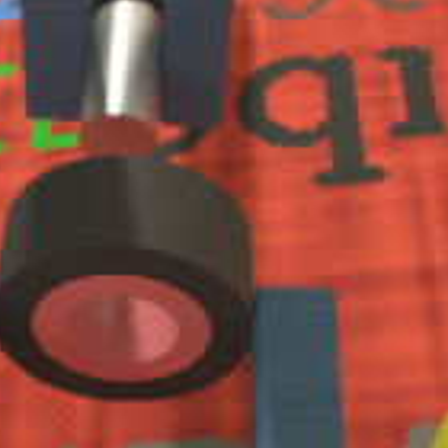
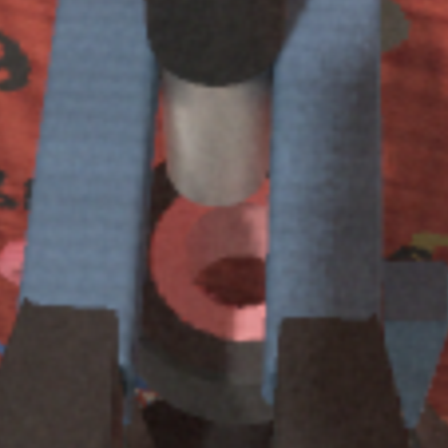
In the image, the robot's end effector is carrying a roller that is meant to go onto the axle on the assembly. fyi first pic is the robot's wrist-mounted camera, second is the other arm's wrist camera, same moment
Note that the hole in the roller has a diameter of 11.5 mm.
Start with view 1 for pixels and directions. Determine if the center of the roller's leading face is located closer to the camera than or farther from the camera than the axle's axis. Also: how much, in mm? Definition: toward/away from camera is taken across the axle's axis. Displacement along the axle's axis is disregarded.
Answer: Closer, 1.9 mm
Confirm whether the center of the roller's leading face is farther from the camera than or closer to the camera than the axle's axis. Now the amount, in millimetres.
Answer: Closer, 1.9 mm
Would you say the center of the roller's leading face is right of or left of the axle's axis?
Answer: Right
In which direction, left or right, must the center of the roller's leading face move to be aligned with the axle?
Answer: Left
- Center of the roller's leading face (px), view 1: (128, 236)
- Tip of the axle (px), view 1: (116, 141)
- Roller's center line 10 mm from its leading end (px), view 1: (122, 310)
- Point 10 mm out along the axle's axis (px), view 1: (110, 204)
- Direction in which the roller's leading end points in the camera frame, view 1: [-0.01, -0.75, 0.66]
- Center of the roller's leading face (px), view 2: (241, 254)
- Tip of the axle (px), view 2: (217, 160)
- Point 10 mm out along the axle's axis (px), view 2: (218, 210)
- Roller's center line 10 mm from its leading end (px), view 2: (241, 294)
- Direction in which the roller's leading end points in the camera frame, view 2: [0.07, -0.60, -0.80]
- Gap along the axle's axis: 16.0 mm
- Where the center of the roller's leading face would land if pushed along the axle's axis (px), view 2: (242, 179)
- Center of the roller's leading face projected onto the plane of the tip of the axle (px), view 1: (136, 131)
